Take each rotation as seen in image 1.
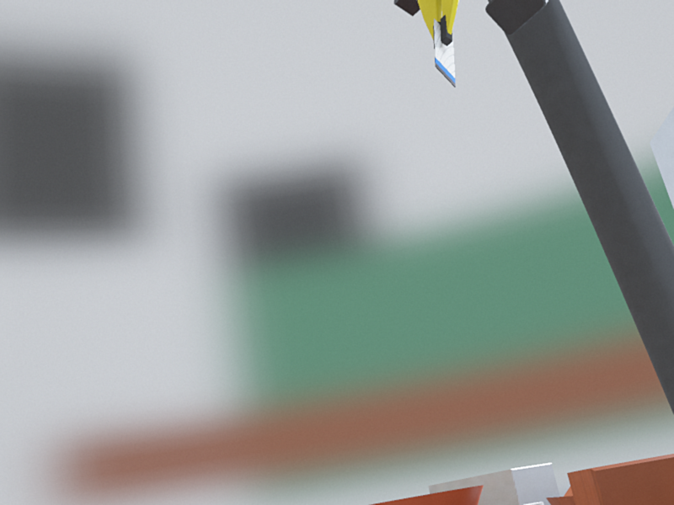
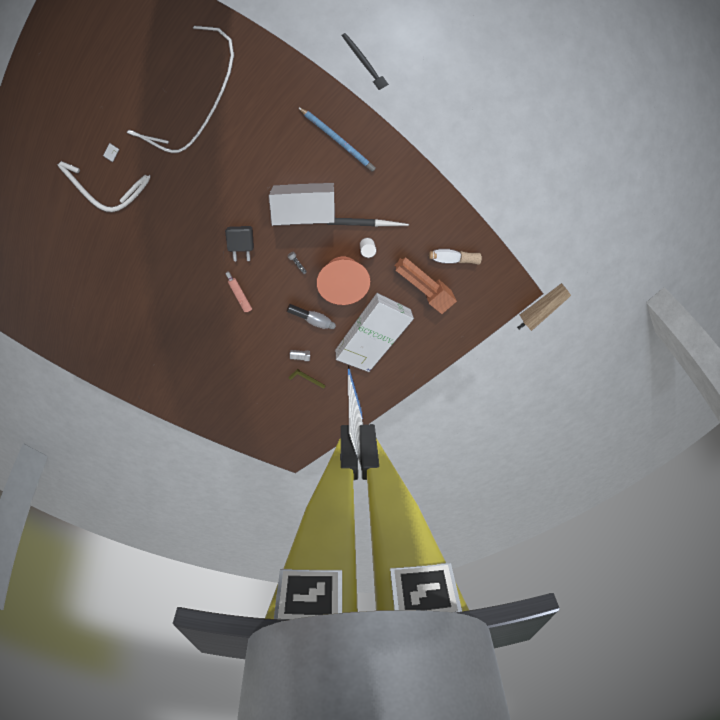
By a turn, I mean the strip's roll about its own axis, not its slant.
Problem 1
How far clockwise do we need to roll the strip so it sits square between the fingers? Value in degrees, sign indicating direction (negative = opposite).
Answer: -13.3
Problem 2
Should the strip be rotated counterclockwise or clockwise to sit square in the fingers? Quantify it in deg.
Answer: 13.3° counterclockwise
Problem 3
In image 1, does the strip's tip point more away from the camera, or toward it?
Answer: toward
